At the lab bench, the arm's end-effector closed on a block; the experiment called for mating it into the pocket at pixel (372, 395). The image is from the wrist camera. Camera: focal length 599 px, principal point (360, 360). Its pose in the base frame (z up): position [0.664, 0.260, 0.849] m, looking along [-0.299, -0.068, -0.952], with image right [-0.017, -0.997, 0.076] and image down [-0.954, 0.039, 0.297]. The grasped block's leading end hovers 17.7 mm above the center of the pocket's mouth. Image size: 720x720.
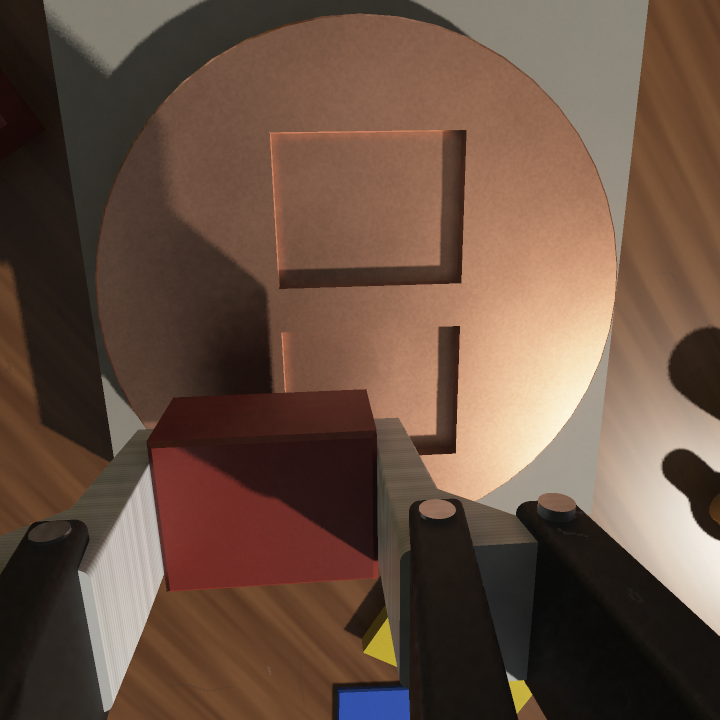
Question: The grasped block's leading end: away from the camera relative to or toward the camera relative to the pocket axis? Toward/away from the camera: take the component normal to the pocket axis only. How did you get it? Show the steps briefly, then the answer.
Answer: Leading end at (275, 458), pocket at (372, 395)
Gap along the axis ≈ 17.7 mm
Pushed straight in, it lands at (280, 422)
Its miss has a component of 20.9 px away from the camera
Scale that way ≈ 4.16 px/mm
Offset = 20.9 / 4.16 = 5.0 mm
So: away
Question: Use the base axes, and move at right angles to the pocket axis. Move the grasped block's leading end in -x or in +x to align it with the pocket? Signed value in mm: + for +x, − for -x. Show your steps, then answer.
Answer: Move right ≈ 20.9 mm, along [0.02, -1.00, 0.00]
Move away from the camera ≈ -5.0 mm, along [-1.00, -0.02, 0.00]
x: 20.9 × 0.02 + -5.0 × -1.0 = 5.4 mm
So: 5.4
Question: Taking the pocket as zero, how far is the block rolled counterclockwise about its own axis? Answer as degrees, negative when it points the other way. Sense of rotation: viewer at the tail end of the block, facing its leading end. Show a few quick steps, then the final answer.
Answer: Across its leading end, its midline runs from (186, 462) to (362, 454)
Matched to the pocket, that would run from (186, 462) to (362, 454)
So it's rolled about 0°
So: 0
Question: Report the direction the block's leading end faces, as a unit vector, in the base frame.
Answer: [0.00, 0.00, -1.00]
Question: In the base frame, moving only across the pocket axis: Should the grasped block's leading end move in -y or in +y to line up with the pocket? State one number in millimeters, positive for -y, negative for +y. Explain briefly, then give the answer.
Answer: Move right ≈ 20.9 mm, along [0.02, -1.00, 0.00]
Move away from the camera ≈ -5.0 mm, along [-1.00, -0.02, 0.00]
y: 20.9 × -1.0 + -5.0 × -0.02 = -20.8 mm
So: 20.8
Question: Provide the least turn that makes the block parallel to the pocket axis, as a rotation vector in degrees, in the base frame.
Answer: [0, 0, 0]
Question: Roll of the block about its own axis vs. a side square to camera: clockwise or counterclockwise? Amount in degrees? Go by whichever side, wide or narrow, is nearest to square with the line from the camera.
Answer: 10° counterclockwise
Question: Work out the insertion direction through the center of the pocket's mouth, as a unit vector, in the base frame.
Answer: [0.00, 0.00, -1.00]
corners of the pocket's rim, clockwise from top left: (281, 332), (460, 325), (455, 453), (288, 462)
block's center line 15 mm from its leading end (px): (270, 498)
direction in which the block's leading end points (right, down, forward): [-0.08, -0.30, 0.95]
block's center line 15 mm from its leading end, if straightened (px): (270, 498)
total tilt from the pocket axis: 0°
